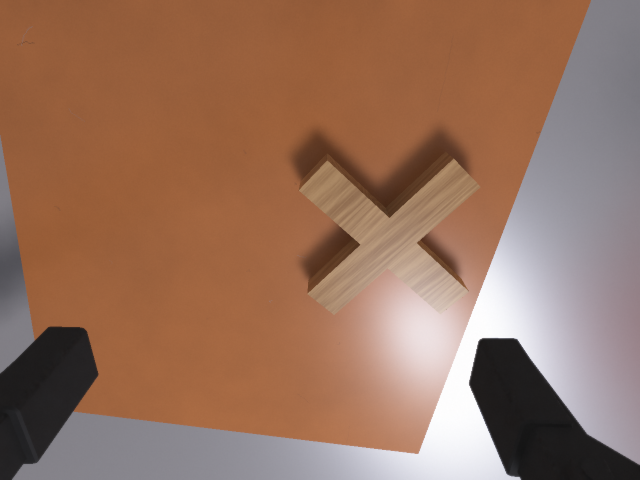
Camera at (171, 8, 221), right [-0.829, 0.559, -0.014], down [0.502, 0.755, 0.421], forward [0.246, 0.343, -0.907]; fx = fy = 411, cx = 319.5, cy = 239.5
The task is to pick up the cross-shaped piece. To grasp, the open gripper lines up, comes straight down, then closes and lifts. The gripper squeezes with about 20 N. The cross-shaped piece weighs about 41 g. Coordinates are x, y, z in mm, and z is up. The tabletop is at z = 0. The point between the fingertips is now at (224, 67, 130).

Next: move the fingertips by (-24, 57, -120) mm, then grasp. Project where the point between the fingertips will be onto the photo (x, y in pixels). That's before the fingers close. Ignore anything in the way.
(394, 262)

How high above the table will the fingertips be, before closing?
10 mm

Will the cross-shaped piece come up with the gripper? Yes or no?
Yes
